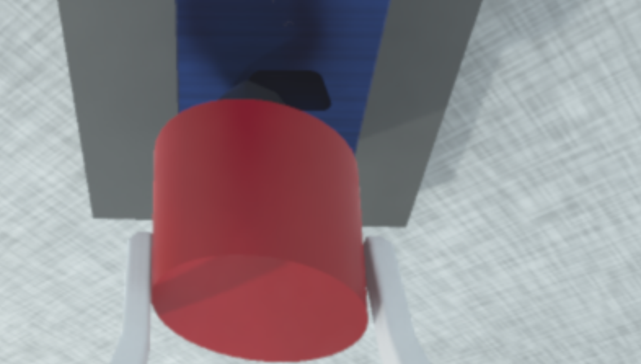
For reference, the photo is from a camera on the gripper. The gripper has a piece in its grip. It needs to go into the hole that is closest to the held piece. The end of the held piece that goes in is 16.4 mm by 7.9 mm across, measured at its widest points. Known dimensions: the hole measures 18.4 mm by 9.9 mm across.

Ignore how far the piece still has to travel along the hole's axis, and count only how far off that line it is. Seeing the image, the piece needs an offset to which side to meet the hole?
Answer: The right
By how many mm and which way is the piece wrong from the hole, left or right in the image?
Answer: 5.6 mm left
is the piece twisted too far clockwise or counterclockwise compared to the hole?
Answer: clockwise
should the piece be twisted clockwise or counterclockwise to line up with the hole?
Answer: counterclockwise
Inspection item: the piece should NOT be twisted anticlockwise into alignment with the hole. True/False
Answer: False
